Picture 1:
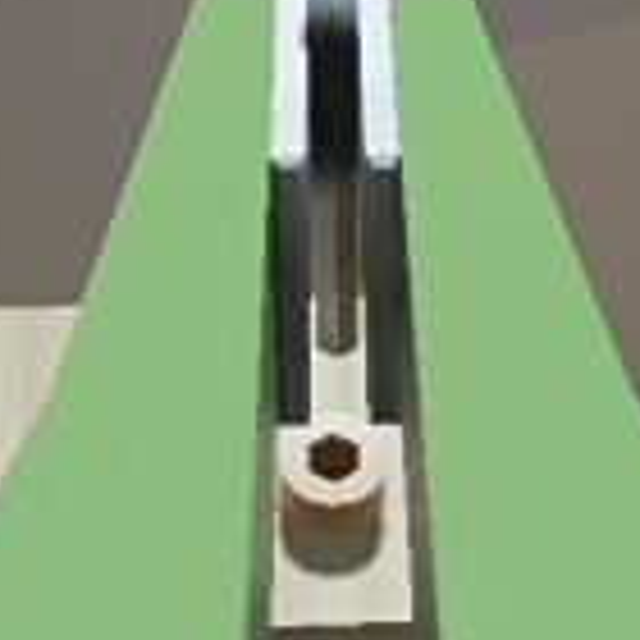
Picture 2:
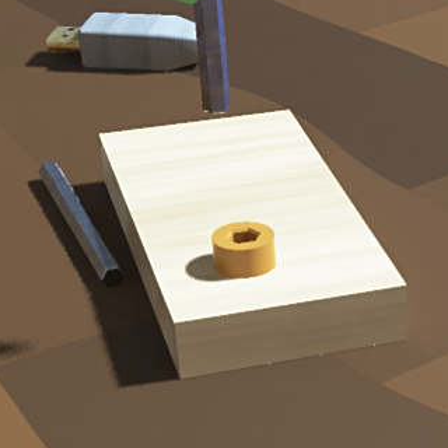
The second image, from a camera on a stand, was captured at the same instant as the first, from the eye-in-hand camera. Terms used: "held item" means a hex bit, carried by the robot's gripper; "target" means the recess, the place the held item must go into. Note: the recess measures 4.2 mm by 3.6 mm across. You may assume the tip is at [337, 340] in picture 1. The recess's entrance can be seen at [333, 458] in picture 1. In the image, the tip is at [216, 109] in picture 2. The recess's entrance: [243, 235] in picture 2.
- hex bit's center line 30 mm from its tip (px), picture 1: [333, 45]
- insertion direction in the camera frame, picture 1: [-0.02, 0.65, 0.76]
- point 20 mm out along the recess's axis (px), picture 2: [232, 95]
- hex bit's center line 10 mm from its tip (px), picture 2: [210, 33]
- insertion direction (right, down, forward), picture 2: [-0.01, 0.84, 0.54]
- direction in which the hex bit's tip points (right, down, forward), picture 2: [0.00, 0.86, 0.52]
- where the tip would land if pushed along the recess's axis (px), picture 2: [227, 237]
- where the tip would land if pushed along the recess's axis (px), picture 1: [334, 480]

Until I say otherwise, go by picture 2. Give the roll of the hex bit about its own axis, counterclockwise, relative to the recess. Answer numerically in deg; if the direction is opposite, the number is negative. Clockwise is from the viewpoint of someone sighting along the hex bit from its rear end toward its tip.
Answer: -2

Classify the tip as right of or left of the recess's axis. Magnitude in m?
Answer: left, 0.0021 m

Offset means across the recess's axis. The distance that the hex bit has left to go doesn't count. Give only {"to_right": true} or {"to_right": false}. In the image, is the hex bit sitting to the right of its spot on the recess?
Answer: {"to_right": false}

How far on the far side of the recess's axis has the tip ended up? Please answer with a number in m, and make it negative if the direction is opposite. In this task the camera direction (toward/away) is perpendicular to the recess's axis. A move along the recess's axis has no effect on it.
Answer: -0.0003

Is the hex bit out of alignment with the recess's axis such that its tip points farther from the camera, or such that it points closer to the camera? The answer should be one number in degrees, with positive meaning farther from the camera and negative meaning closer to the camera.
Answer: -1
